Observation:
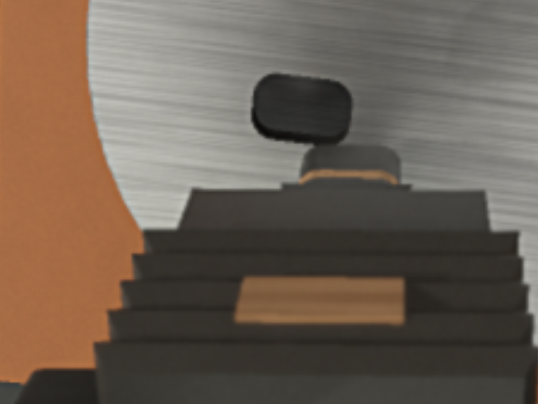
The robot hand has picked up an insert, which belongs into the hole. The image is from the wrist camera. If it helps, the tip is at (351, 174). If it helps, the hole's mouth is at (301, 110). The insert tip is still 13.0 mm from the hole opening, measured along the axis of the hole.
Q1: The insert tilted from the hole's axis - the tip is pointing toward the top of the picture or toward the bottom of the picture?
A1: Up

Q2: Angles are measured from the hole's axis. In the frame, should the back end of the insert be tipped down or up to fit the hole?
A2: up

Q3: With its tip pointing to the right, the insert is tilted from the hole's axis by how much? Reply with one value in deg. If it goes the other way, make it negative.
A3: 1

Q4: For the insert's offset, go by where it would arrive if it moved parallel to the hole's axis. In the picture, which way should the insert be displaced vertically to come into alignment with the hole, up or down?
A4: Up

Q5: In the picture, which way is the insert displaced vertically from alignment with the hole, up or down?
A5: Down

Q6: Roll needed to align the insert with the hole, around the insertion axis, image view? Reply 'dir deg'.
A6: cw 7

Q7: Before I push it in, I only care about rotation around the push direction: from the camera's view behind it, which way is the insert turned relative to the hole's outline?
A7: Counterclockwise

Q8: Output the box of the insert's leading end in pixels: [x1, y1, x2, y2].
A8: [304, 144, 398, 203]

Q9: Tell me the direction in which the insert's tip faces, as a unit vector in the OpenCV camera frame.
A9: [0.03, -0.47, 0.88]

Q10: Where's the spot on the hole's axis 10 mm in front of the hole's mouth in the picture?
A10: (298, 125)

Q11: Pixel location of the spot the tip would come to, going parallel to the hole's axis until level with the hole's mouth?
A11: (352, 152)

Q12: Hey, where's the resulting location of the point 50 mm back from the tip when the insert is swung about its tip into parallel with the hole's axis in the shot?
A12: (346, 287)
